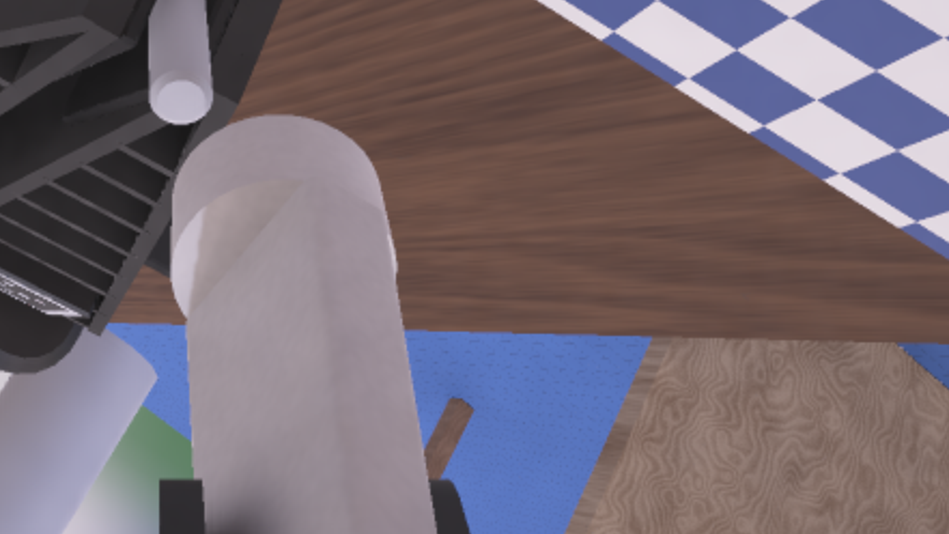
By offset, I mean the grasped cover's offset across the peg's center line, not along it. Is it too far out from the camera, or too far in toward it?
Too far in toward the camera, 1 mm.
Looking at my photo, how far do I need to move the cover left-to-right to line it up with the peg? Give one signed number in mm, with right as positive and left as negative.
-6 mm
